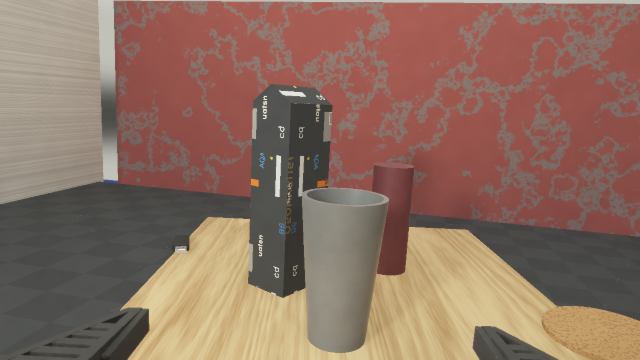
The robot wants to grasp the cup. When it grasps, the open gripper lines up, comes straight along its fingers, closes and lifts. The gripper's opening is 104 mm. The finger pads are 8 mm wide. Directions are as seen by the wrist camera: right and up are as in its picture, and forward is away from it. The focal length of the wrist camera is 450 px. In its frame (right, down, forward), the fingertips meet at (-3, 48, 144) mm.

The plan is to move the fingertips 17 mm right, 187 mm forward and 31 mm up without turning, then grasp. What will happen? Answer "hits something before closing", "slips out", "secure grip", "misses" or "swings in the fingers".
secure grip
